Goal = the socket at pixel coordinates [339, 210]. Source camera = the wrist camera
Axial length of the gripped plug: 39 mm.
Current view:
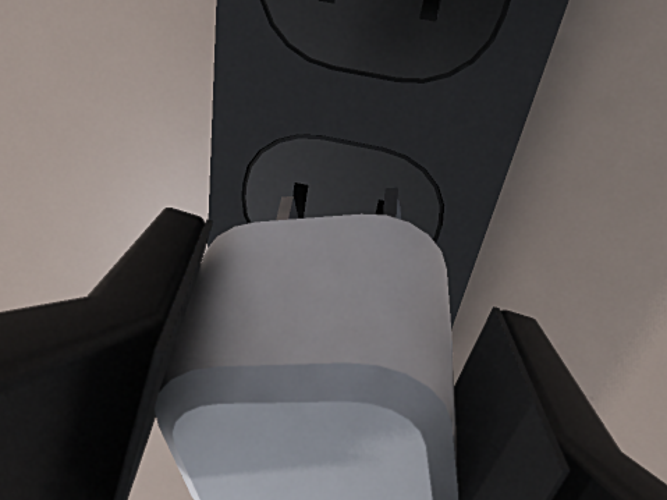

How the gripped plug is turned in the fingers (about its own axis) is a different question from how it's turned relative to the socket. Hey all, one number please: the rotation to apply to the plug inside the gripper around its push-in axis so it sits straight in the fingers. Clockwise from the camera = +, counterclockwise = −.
27°
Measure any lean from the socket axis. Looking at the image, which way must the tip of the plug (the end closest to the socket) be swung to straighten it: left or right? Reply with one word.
right
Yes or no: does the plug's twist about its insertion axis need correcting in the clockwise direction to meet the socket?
Yes
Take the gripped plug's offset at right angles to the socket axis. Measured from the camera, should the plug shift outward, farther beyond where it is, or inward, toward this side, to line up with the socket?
Outward
